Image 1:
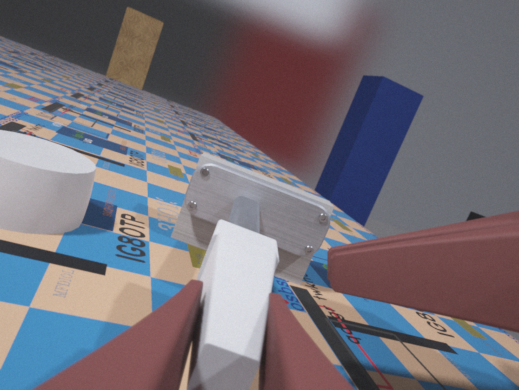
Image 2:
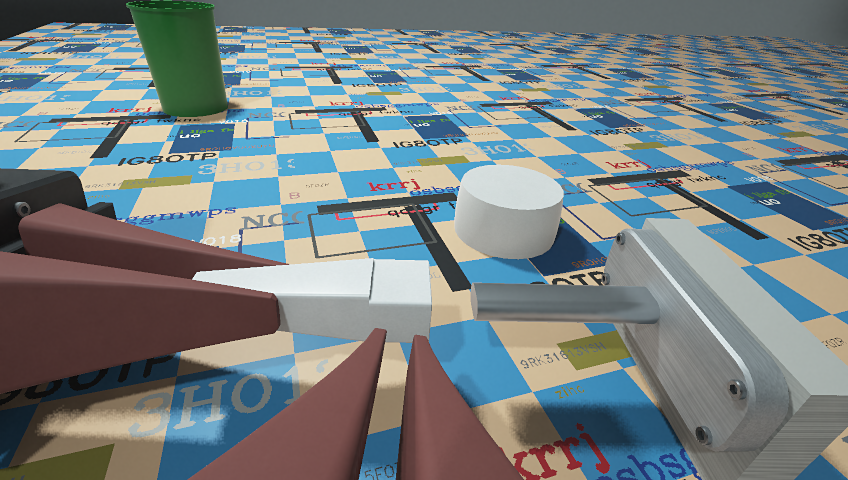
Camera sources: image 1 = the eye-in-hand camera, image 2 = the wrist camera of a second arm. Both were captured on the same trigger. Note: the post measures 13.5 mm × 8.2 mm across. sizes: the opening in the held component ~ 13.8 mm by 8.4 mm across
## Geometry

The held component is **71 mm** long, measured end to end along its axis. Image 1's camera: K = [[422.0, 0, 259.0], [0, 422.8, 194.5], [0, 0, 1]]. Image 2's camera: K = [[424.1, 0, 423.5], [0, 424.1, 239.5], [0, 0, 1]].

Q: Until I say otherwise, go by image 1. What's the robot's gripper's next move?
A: It's lined up and straight, so guide it straight on.

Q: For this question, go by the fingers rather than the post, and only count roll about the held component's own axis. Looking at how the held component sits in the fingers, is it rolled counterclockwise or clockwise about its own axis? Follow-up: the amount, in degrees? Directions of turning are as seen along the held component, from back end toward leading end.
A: clockwise, 11 degrees
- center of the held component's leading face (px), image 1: (240, 250)
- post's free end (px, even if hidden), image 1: (241, 238)
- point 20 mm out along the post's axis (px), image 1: (239, 256)
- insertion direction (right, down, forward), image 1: [0.00, -0.20, 0.98]
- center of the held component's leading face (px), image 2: (428, 300)
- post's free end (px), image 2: (473, 301)
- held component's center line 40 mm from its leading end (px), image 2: (298, 297)
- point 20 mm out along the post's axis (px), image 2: (410, 300)
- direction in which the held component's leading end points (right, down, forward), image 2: [1.00, 0.03, 0.06]
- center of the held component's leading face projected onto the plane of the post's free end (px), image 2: (473, 301)
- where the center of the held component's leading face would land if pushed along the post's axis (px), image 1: (241, 238)

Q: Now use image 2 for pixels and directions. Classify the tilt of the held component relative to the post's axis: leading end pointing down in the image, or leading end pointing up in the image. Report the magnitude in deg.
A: 0 degrees
